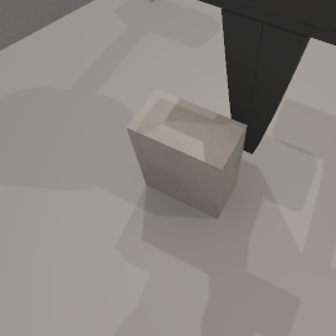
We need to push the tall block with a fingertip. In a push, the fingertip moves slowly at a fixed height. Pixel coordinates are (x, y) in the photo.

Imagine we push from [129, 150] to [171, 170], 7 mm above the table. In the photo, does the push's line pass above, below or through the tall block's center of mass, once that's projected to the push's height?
Through it

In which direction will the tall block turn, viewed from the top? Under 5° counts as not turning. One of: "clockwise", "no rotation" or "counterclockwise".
no rotation
